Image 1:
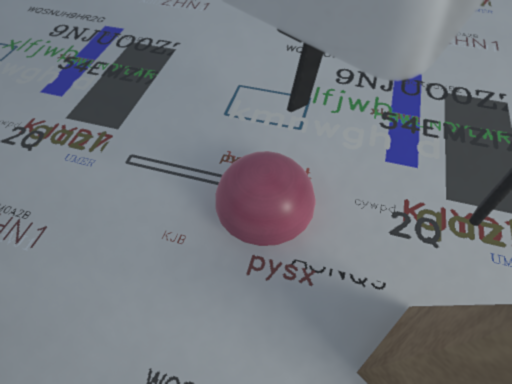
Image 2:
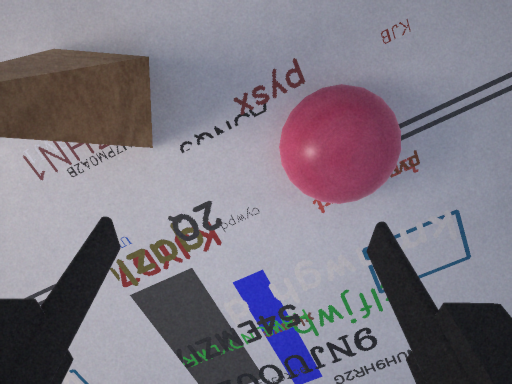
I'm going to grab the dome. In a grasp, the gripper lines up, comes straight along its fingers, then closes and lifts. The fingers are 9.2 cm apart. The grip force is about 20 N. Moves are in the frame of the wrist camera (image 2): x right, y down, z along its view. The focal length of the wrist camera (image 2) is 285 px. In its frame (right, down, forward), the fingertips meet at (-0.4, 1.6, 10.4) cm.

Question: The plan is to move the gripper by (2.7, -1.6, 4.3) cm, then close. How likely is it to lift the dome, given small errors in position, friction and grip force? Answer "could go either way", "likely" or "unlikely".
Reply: unlikely
